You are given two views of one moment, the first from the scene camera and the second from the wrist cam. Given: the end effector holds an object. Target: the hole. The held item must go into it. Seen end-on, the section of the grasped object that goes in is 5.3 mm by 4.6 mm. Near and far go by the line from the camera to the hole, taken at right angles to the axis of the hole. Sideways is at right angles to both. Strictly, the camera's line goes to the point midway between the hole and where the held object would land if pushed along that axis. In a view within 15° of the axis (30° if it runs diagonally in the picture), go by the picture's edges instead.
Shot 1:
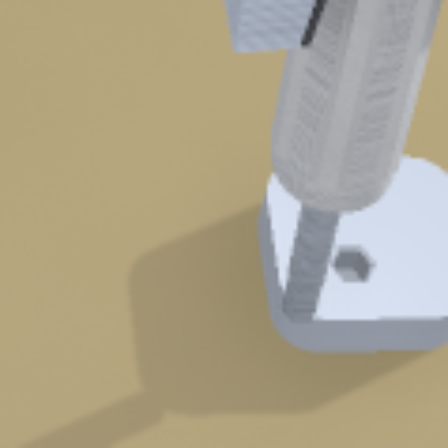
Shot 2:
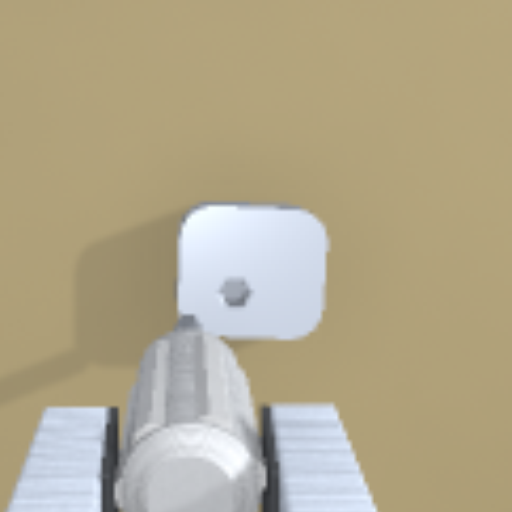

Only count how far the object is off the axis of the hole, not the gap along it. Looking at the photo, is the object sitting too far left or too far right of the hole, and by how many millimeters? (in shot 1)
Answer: Too far left, 5 mm
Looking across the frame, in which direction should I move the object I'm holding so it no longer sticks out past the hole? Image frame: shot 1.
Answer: To the right.
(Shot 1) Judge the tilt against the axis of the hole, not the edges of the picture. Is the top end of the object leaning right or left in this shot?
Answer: Left.
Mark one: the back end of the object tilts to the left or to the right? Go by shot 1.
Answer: left
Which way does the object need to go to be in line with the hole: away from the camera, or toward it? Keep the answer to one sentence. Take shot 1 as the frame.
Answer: It needs to go away from the camera.
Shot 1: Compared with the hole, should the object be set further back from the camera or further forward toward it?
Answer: Further back
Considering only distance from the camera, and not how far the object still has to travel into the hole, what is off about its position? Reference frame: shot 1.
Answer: It is too close to the camera
